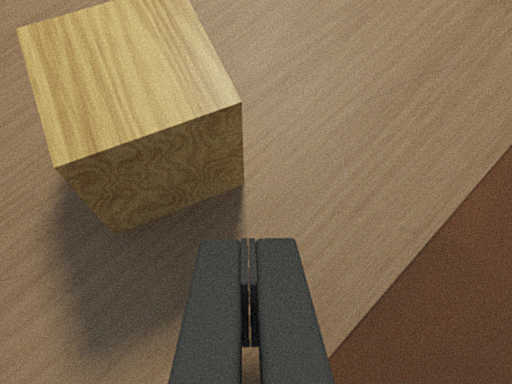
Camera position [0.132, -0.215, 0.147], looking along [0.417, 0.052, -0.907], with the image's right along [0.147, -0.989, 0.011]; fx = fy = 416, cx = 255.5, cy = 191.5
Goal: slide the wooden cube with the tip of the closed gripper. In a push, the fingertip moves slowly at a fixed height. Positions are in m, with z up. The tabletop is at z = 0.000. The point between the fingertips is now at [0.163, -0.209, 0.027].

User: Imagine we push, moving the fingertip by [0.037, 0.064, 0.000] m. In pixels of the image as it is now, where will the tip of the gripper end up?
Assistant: [79, 132]

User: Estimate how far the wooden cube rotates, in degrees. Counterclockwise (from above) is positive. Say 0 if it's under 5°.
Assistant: -39

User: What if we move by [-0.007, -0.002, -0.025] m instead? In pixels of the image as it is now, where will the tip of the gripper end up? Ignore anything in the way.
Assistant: [250, 306]

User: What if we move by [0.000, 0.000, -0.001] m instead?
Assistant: [248, 267]

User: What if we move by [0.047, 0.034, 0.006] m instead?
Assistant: [169, 110]

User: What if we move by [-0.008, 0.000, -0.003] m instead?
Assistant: [244, 295]
